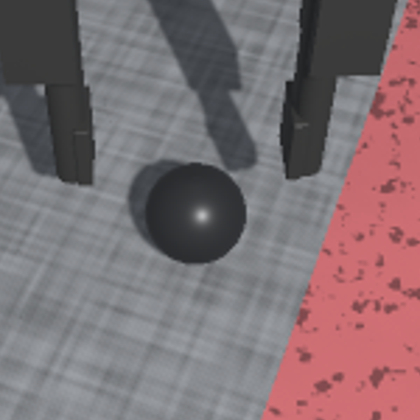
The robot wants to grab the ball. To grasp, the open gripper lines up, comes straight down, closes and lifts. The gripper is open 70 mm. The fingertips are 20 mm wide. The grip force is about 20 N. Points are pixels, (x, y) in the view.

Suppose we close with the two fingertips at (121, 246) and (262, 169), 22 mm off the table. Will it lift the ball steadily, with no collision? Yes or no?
Yes
